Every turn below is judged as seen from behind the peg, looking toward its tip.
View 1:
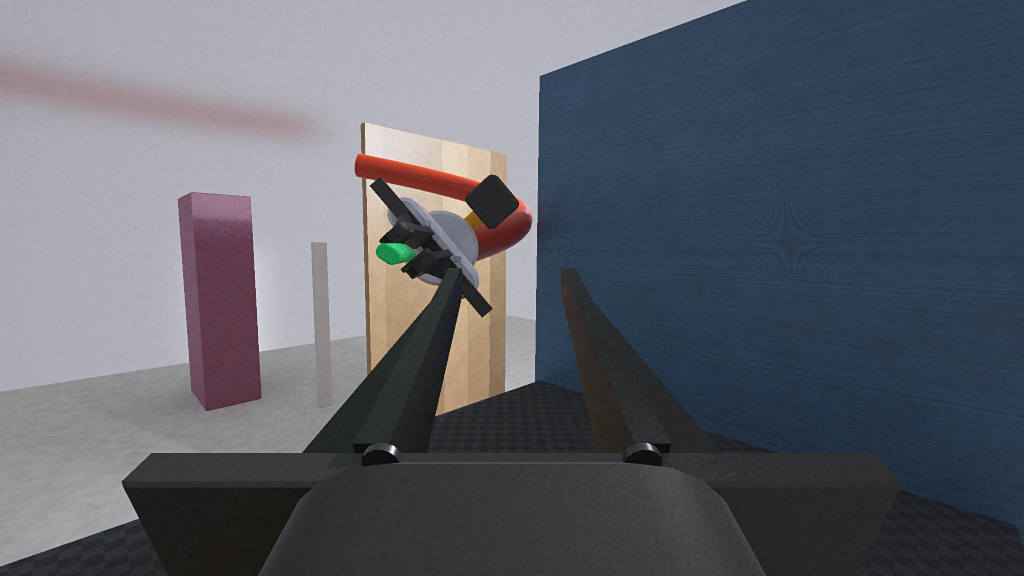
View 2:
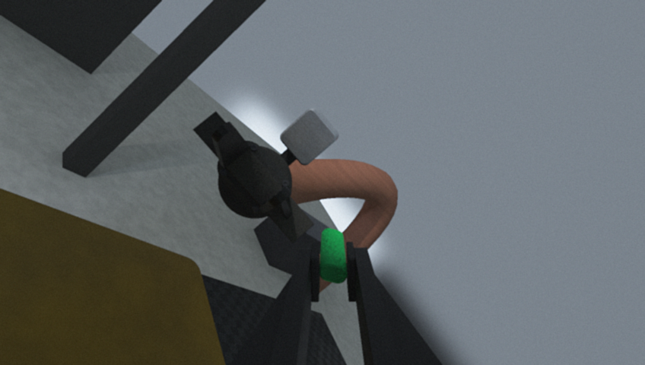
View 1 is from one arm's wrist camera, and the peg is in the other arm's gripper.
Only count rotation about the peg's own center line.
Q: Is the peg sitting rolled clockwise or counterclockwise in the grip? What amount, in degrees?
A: 17° clockwise
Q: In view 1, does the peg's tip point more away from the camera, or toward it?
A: toward
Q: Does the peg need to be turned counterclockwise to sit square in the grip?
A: yes
